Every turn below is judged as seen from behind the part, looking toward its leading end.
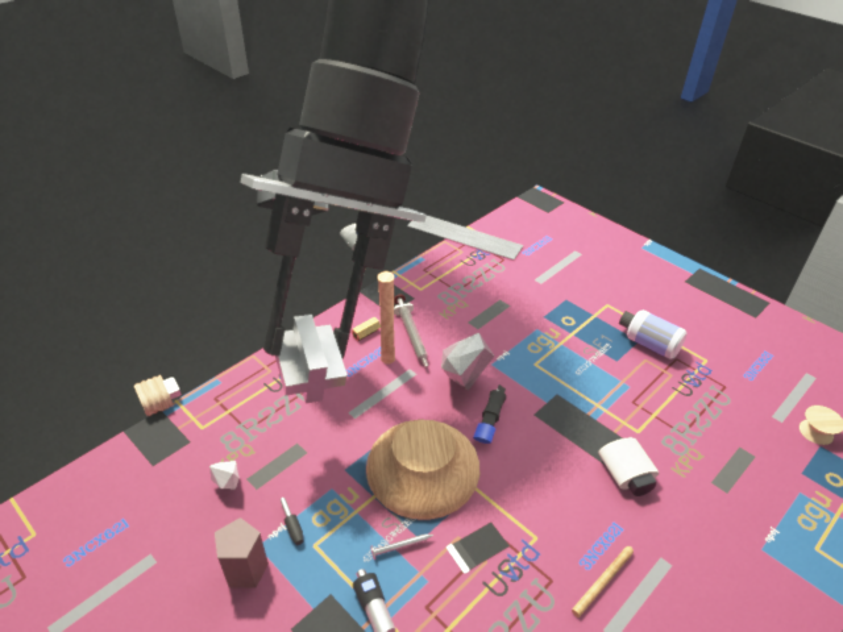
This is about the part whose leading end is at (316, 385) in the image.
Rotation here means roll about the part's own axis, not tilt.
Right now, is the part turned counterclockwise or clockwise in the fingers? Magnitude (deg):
19.2° clockwise
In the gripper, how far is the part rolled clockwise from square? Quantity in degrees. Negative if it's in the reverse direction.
+19.2
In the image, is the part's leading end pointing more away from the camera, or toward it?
toward
